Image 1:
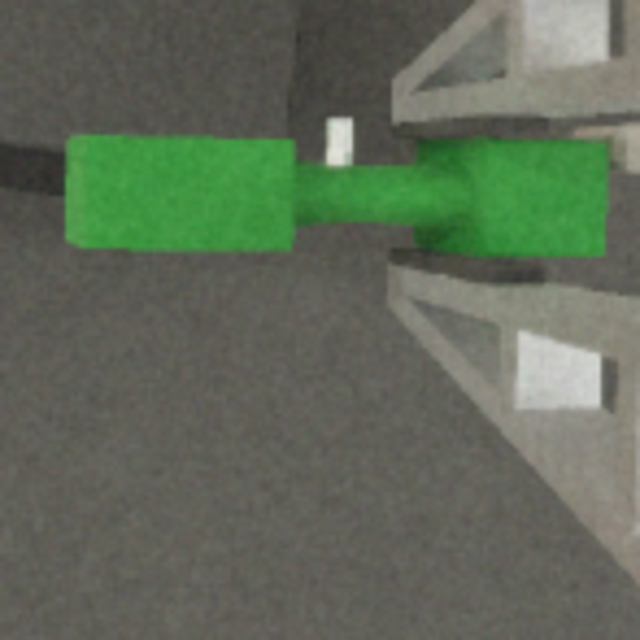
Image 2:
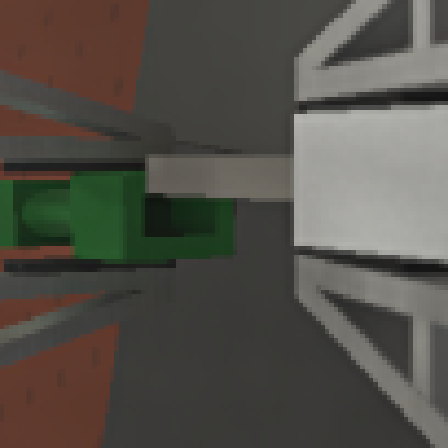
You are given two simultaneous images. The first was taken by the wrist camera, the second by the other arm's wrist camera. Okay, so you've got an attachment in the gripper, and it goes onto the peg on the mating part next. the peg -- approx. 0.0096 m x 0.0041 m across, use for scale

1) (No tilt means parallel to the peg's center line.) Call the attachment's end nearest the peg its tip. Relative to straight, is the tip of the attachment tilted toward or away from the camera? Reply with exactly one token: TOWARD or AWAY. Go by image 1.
AWAY
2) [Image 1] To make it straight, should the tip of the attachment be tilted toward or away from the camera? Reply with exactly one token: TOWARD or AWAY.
TOWARD
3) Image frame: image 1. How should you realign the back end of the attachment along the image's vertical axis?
Tilt it up
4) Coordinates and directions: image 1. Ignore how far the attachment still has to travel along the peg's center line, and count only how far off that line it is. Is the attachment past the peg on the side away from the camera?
Yes
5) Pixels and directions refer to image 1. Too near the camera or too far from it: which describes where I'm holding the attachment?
Too far from it.
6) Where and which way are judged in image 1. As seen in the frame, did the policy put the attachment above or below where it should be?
Below
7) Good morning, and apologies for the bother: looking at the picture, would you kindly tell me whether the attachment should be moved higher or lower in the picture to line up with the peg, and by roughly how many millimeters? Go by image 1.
Higher, by 4.7 mm
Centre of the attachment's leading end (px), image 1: [562, 197]
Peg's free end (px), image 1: [590, 147]
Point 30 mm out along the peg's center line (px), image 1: [273, 130]
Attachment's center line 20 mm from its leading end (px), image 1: [359, 194]
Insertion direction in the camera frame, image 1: [0.98, 0.05, 0.19]
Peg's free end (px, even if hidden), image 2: [179, 174]
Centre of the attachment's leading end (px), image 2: [180, 214]
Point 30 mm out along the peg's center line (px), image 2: [60, 171]
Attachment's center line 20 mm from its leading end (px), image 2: [91, 213]
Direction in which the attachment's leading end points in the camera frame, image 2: [0.51, -0.03, -0.86]
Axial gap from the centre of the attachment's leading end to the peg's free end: 1.9 mm
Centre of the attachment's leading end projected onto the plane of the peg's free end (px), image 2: [189, 215]
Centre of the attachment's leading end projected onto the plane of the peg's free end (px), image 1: [581, 198]
